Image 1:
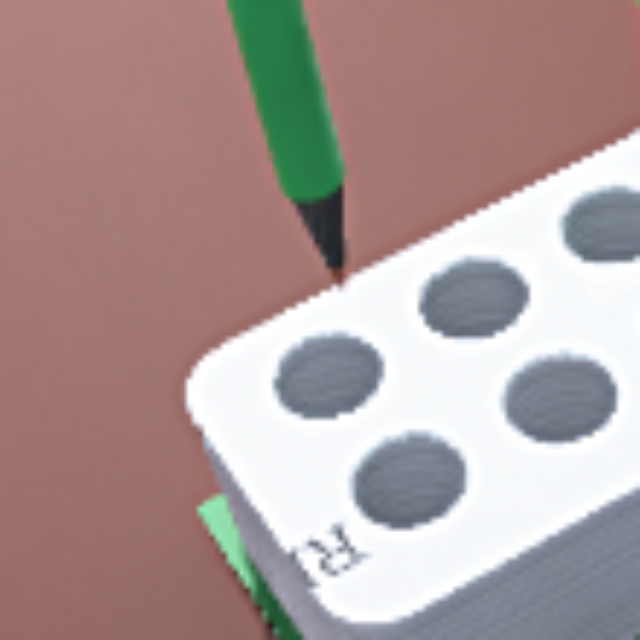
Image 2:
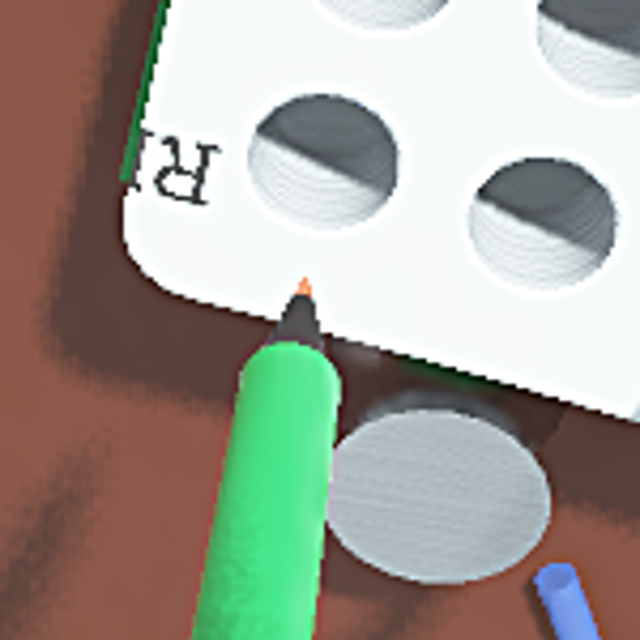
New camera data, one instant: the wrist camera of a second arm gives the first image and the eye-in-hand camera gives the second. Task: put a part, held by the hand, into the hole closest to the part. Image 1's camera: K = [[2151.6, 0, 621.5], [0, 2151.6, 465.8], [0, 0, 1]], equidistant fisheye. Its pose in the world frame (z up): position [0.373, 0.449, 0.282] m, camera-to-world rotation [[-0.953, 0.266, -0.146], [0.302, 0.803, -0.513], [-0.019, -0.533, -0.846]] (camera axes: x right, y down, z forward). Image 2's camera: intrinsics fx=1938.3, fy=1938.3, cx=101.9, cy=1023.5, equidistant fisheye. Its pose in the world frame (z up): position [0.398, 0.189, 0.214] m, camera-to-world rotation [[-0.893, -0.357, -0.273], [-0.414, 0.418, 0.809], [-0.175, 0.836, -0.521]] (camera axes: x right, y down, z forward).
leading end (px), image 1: (344, 290)
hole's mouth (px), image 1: (409, 479)
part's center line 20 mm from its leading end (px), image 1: (310, 172)
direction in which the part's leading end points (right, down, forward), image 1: [0.10, 0.63, 0.77]
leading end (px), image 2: (305, 280)
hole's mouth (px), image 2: (323, 165)
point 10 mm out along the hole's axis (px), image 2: (317, 204)
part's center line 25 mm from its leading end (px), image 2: (284, 422)
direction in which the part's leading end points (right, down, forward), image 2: [0.15, -0.75, 0.64]
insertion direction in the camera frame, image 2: [0.15, -0.75, 0.64]
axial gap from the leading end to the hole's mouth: 34 mm
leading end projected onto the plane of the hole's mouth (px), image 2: (326, 136)
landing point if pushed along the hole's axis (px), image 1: (393, 465)
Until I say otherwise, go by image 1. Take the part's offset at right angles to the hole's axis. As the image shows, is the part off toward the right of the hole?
No
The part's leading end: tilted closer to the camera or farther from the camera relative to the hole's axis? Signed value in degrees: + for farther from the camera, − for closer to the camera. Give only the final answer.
0
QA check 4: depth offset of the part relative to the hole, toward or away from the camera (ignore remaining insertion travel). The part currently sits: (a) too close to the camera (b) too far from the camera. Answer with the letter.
b
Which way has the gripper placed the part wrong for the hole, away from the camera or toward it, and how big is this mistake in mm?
Away from the camera, 3 mm.
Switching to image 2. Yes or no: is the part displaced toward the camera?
Yes
